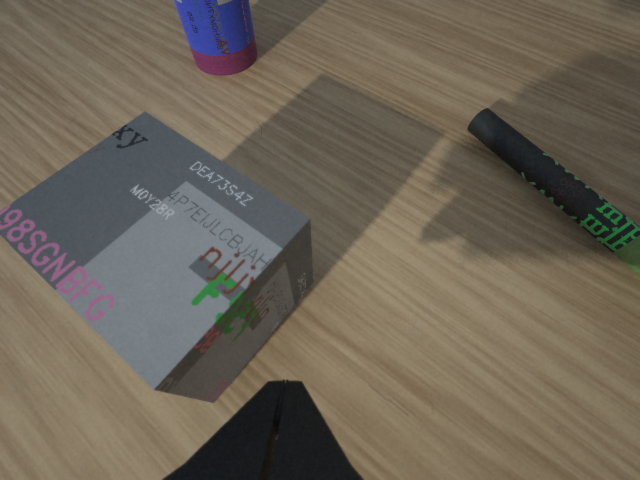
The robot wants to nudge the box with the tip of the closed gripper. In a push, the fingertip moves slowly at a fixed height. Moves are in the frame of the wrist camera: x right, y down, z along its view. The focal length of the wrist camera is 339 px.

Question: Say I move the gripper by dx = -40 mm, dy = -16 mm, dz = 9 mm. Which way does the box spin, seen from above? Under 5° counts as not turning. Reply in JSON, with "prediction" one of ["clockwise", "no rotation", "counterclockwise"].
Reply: {"prediction": "clockwise"}

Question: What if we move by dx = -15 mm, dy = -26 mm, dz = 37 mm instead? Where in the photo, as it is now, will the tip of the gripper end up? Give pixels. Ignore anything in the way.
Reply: (257, 279)

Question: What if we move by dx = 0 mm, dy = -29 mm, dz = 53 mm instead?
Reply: (297, 269)

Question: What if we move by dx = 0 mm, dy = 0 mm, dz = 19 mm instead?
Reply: (291, 362)

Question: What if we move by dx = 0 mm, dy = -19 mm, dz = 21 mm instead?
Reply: (291, 305)
